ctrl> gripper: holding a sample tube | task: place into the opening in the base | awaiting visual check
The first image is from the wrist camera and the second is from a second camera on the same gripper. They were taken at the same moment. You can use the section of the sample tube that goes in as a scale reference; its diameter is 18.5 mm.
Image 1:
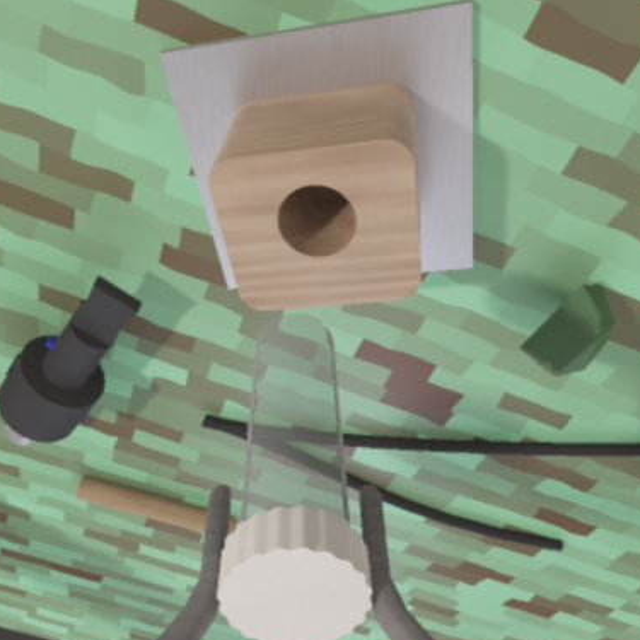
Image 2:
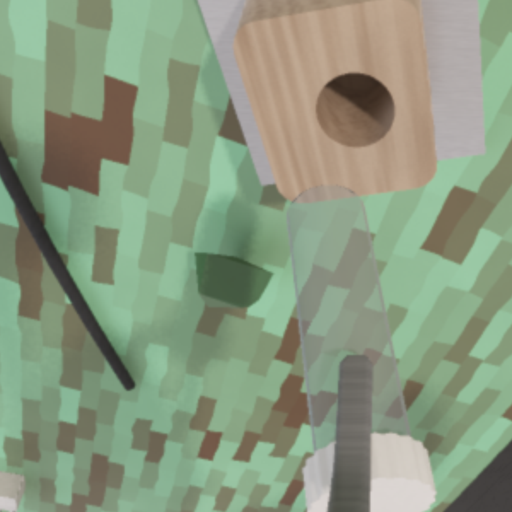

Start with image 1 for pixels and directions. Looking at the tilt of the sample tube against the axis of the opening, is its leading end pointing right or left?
left

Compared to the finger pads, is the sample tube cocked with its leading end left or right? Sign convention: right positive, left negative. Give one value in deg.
0

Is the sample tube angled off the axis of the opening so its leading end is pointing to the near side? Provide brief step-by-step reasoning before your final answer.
Leading end at (295, 346)
50 mm back along its center line: (294, 490)
If it were straight, that would be at (264, 518)
The difference has a component of 28.8 px to the near side
At about 3.32 px/mm, that's 28.8 / 3.32 = 8.7 mm
Its back end leans asin(8.7 / 50) = 10° that way, so its leading end points to the far side
So: no

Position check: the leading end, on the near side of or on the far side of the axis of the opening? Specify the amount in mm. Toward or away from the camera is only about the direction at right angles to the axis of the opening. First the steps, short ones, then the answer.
Image 1: leading end at (295, 346), opening at (316, 222)
Image 2: leading end at (325, 213), opening at (355, 111)
Let g be the gap along the axis, d the offset away from image 1's camera, and s the offset to the right in image 1
s ≈ 0.1 mm
In image 1 it looks 28.4 mm out along the axis: 0.5 g + 0.86 d = 28.4
In image 2 it looks -5.7 mm across the axis (right is positive): -1.0 d - 0.08 s = -5.7
Solving: g = 47.0 mm, d = 5.7 mm
So: far side, 5.7 mm

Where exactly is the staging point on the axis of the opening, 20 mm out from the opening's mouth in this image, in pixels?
(309, 262)

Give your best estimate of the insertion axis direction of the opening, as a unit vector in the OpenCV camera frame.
[0.11, -0.71, 0.69]

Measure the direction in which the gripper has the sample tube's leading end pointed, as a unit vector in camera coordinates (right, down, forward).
[0.00, -0.60, 0.80]

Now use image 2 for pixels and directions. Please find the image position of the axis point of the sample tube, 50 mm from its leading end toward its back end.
(354, 392)

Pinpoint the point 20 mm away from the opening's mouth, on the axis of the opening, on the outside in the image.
(353, 152)

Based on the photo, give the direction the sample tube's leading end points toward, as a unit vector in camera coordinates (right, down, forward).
[-0.15, -0.84, 0.52]

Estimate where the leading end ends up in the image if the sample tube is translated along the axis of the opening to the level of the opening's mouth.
(334, 108)

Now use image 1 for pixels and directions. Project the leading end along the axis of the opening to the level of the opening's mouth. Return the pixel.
(313, 240)

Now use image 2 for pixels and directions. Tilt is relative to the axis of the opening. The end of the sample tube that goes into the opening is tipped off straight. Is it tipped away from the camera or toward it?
toward

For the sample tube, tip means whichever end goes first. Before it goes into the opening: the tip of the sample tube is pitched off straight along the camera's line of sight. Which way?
Toward the lens
